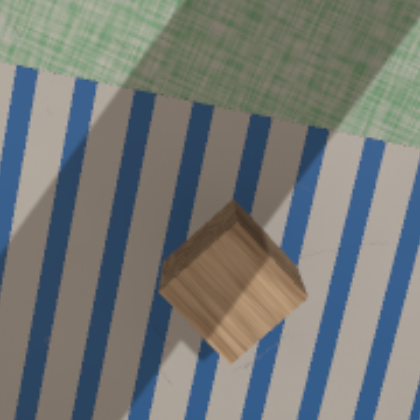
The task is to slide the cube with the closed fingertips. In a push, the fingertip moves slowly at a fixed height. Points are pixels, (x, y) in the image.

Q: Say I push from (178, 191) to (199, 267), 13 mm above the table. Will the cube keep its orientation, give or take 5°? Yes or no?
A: No

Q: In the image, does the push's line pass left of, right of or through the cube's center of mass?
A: Left of it

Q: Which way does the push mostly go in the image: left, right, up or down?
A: down
